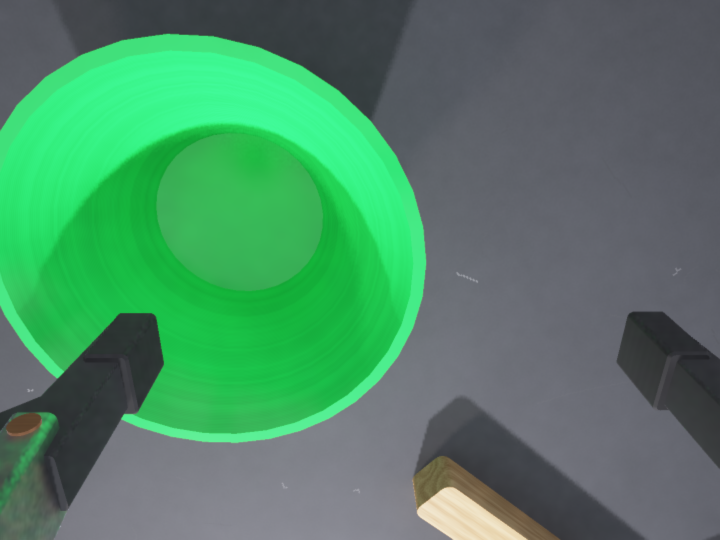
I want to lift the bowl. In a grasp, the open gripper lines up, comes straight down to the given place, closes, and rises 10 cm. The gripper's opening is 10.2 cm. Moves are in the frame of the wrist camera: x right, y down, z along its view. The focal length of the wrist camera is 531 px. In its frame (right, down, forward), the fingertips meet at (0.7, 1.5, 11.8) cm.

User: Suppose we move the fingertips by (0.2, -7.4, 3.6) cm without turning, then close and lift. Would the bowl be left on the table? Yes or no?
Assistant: Yes

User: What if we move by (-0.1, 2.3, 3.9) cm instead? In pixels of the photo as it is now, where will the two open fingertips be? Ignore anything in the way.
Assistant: (207, 401) and (552, 398)

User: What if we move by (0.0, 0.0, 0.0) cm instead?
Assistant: (161, 338) and (620, 336)

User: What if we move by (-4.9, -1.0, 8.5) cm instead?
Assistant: (116, 283) and (384, 282)

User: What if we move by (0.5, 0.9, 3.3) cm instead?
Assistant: (222, 355) and (579, 353)

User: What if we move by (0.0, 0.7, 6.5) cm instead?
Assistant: (232, 335) and (528, 334)
